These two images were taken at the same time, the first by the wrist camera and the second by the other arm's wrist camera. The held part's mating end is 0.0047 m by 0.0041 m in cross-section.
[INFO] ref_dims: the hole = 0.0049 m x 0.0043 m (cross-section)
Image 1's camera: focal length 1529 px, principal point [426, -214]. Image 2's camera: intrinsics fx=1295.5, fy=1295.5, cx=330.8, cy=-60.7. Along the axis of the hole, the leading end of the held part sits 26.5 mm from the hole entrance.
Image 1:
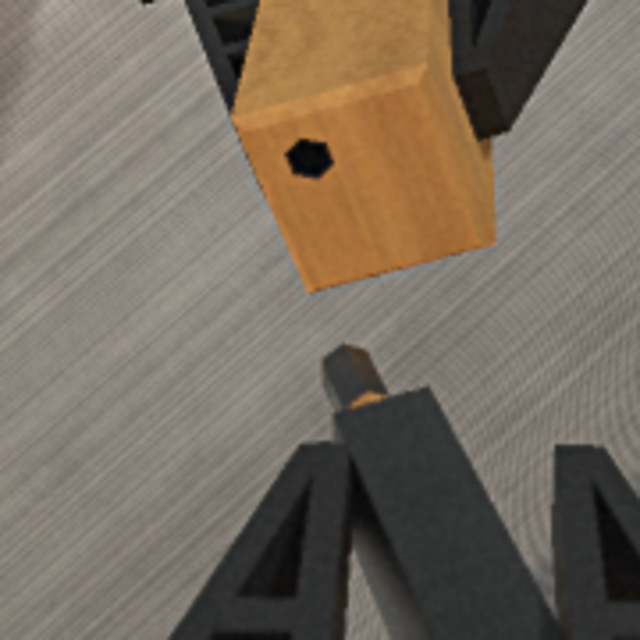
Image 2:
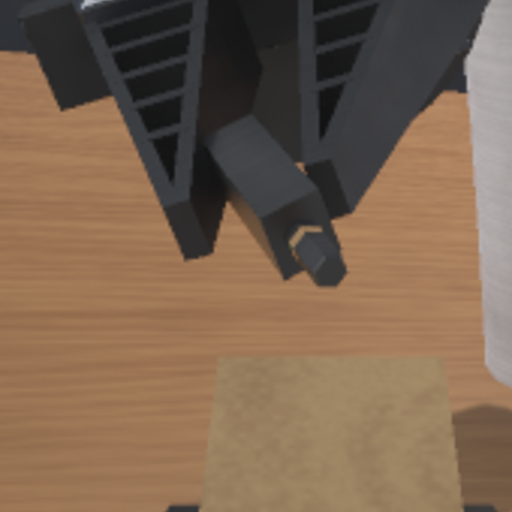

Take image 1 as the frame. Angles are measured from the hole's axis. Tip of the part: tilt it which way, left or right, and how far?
22° to the right
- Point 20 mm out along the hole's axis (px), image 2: [368, 278]
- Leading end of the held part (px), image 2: [331, 272]
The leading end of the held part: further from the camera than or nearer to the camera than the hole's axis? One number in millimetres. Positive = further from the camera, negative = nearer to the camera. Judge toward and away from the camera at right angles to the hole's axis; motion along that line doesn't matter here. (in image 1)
1.7
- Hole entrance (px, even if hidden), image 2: [374, 402]
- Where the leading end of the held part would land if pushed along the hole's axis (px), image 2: [331, 434]
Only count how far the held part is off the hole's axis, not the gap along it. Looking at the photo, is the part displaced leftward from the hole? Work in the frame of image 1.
No
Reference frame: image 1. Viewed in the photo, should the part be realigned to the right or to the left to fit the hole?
Left
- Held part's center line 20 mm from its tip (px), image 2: [276, 203]
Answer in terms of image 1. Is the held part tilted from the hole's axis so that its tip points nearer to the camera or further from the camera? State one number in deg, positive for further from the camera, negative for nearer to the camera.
4
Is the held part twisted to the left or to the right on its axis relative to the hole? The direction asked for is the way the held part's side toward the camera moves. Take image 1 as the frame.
Right
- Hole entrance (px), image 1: [309, 159]
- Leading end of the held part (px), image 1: [342, 362]
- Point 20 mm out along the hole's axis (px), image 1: [289, 289]
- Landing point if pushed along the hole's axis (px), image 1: [360, 179]
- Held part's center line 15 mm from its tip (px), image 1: [402, 489]
